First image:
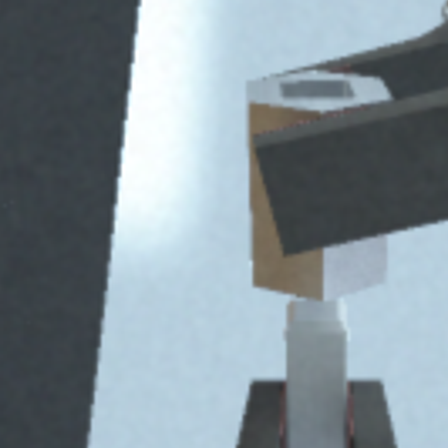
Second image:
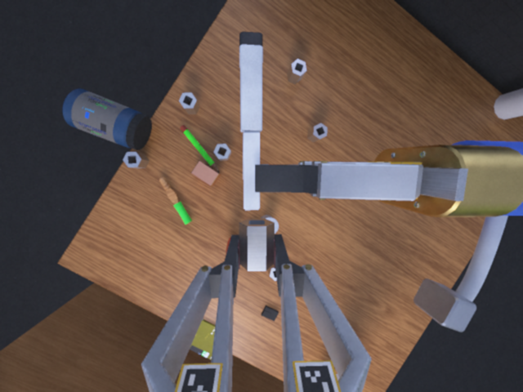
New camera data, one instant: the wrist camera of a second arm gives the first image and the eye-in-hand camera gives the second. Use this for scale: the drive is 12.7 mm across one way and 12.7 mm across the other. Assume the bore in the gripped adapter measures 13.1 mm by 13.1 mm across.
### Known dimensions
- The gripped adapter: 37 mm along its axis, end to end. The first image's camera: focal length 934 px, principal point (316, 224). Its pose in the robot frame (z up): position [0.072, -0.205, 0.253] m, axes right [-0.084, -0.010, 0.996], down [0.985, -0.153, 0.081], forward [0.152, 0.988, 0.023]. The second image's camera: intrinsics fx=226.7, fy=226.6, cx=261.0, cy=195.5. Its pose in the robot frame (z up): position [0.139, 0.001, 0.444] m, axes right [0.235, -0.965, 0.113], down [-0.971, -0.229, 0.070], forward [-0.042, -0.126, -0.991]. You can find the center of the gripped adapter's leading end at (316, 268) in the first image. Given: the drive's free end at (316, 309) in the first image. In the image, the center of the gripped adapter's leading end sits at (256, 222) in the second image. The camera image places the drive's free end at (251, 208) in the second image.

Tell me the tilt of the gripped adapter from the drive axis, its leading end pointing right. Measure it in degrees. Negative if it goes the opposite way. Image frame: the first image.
0
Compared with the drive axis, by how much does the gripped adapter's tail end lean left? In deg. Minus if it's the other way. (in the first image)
0
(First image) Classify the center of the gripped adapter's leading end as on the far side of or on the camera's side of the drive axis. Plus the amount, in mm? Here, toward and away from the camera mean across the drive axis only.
camera's side, 4 mm
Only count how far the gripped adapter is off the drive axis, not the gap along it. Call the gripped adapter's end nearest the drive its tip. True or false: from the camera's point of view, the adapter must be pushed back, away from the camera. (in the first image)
True
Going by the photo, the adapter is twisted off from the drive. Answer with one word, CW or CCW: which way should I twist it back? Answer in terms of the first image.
CW
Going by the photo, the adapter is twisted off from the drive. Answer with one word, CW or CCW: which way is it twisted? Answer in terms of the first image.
CCW
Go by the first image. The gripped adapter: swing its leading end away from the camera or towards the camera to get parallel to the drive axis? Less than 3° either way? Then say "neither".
neither
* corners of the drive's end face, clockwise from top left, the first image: (291, 297), (341, 297), (342, 321), (290, 321)
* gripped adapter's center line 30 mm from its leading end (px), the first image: (316, 124)
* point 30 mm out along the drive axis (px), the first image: (316, 174)
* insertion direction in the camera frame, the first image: [0.00, 0.92, 0.39]
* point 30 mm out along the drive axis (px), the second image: (251, 243)
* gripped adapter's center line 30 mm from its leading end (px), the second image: (256, 256)
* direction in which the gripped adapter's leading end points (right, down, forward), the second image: [0.00, -0.99, -0.15]
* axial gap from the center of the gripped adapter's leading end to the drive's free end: 12 mm
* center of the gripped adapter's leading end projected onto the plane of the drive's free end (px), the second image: (256, 208)
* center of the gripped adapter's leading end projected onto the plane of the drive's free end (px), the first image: (316, 319)
